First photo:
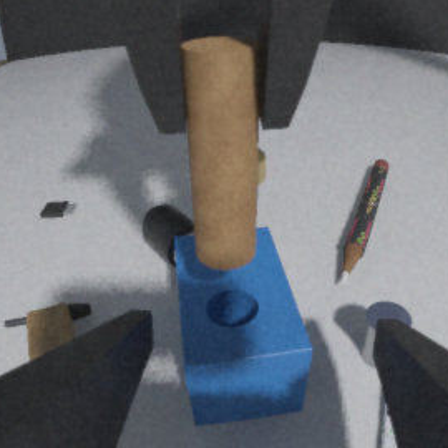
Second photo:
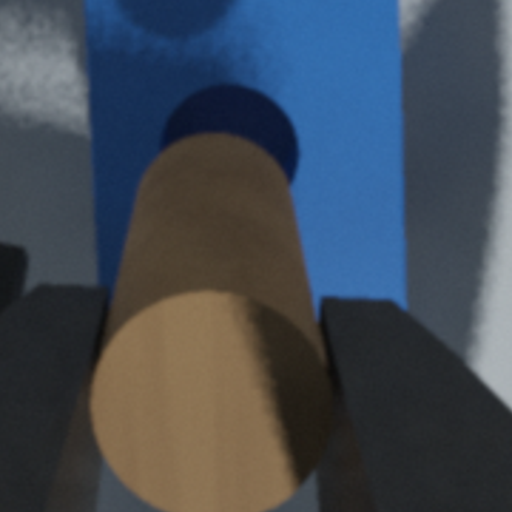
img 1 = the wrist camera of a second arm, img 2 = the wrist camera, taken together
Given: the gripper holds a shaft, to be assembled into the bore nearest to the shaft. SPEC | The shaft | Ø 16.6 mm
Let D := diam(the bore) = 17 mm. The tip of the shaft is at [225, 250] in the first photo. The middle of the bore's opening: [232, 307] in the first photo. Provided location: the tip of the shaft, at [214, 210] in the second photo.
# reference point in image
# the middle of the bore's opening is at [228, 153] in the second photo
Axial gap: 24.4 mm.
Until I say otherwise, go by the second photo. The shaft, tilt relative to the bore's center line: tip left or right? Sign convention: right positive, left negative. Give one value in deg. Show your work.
Tip at [214, 210]
50 mm back along its center line: [211, 375]
If it were straight, that would be at [195, 353]
The difference has a component of 16.7 px right
At about 13.76 px/mm, that's 16.7 / 13.76 = 1.2 mm
Its tail end leans asin(1.2 / 50) = 1° that way, so its tip points left
Answer: -1
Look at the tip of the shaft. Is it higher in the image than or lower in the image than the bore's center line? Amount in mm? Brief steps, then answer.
Tip at [214, 210], bore at [228, 153]
Gap along the axis ≈ 24.4 mm
Pushed straight in, it lands at [219, 168]
Its miss has a component of 15.7 px toward the bottom of the picture
Scale that way ≈ 8.13 px/mm
Offset = 15.7 / 8.13 = 1.9 mm
Answer: 1.9 mm lower
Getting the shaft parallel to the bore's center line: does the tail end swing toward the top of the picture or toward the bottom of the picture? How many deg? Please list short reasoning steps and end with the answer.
Tip at [214, 210]
50 mm back along its center line: [211, 375]
If it were straight, that would be at [195, 353]
The difference has a component of 21.2 px toward the bottom of the picture
At about 13.26 px/mm, that's 21.2 / 13.26 = 1.6 mm
Its tail end leans asin(1.6 / 50) = 2° that way, so its tip points toward the top of the picture
Answer: 2° up
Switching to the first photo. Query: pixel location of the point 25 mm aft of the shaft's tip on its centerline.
[223, 170]
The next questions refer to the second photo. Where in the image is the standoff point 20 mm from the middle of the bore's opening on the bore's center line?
[225, 184]
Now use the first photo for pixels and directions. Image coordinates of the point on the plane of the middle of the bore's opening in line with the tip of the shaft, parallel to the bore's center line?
[229, 312]
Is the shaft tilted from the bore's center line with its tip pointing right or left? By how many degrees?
1° left
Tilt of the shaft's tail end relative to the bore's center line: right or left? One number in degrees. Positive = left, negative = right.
-1
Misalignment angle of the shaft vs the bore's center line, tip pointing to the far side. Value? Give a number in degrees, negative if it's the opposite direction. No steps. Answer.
+2
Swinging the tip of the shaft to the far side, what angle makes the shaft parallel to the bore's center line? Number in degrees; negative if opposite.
-2
